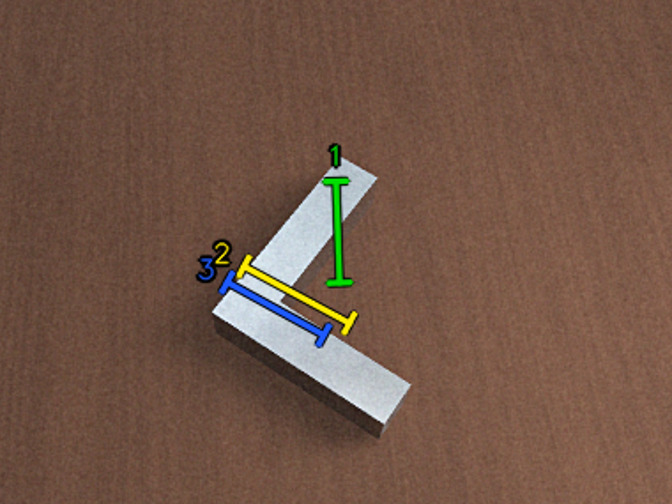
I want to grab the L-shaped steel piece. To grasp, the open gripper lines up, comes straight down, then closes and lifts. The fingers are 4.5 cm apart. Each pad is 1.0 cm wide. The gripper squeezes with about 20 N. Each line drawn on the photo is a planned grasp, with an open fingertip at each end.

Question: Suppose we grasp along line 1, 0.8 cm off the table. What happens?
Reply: A finger hits the L-shaped steel piece on the way in.
